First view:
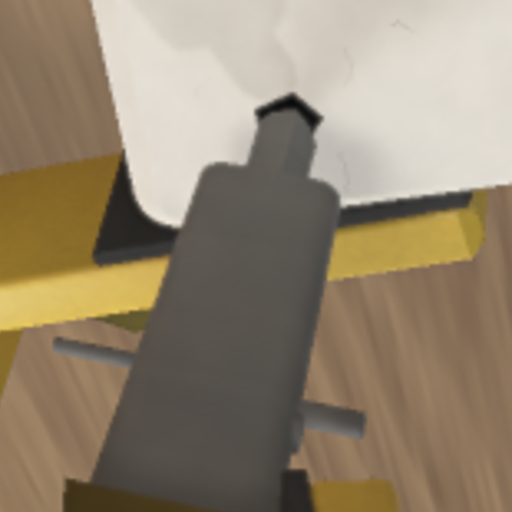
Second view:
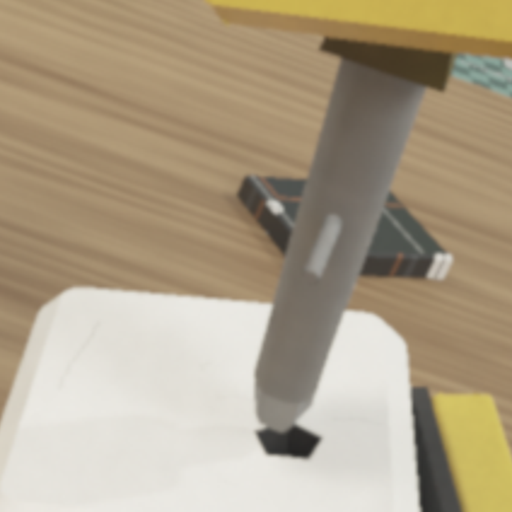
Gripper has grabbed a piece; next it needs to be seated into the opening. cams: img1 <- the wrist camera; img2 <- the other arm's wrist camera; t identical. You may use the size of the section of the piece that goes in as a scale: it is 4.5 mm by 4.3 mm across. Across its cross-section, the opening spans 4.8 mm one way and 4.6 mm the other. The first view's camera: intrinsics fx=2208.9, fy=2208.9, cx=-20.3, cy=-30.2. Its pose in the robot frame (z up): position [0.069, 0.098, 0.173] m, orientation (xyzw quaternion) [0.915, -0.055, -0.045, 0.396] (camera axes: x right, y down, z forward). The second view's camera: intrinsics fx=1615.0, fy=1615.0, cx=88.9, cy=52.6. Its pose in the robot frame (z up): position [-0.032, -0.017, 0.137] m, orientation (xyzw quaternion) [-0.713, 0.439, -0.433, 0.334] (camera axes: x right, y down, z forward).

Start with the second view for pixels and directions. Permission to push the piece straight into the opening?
No. Tilt the piece's back end 9° left and 15° to the far side, pivoting on its leading end. Turn it 12° counterclockwise, as seen from its back end. Shift the piece 1.1 mm right. Then guide it straight in.
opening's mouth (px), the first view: [287, 122]
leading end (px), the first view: [288, 123]
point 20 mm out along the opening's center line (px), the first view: [300, 286]
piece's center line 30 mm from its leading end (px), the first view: [198, 449]
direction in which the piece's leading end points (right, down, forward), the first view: [0.29, -0.64, 0.71]
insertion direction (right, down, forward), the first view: [0.08, -0.48, 0.87]
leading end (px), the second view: [275, 416]
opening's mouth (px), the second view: [288, 440]
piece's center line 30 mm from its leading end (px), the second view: [377, 99]
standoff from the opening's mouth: 1.8 mm
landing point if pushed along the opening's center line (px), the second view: [273, 437]
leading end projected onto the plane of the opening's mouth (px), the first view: [287, 110]
